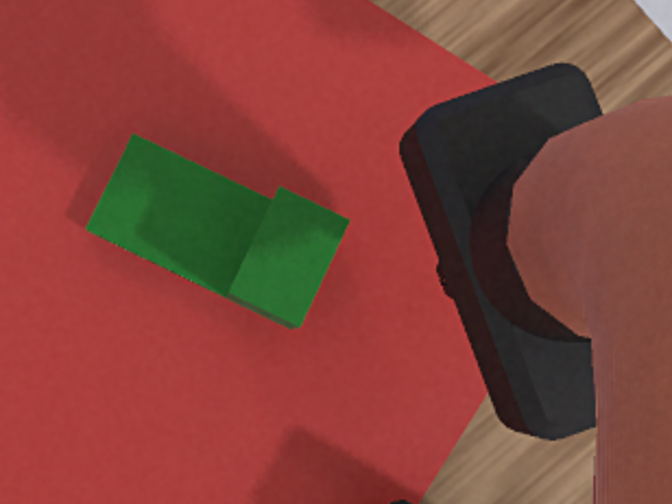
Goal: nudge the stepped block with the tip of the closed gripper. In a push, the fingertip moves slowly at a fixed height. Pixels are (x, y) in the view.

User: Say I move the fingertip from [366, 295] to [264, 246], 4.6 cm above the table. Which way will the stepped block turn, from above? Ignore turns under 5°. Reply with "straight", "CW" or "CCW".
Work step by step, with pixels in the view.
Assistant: In the view, it goes mostly left.
The center of mass is at [250, 246]. Projected to the push's height, it's at [253, 240].
The push's line passes through the center of mass.
Pushing left, through the center of mass, slides it with almost no turn.
Answer: straight
